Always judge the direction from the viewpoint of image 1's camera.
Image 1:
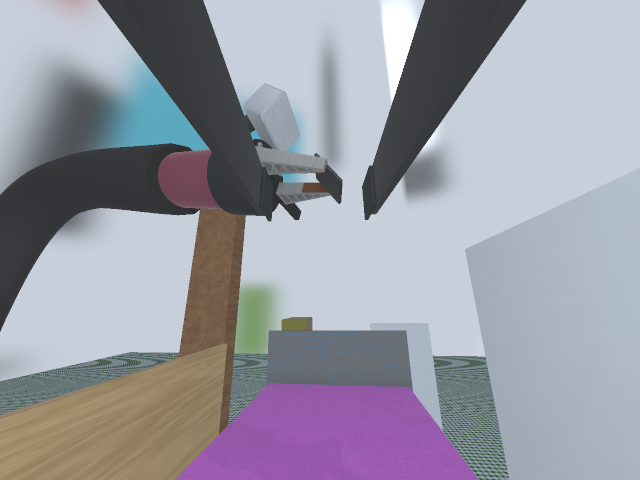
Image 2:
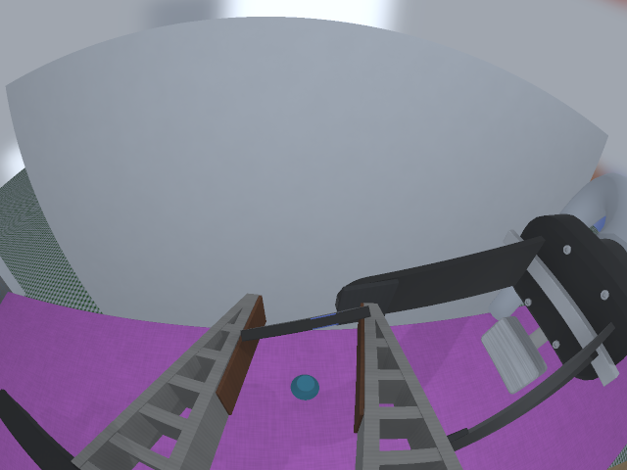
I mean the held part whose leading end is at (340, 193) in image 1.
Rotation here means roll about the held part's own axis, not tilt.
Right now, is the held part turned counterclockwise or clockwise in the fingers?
Clockwise
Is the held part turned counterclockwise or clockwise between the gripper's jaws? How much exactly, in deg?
16 degrees clockwise
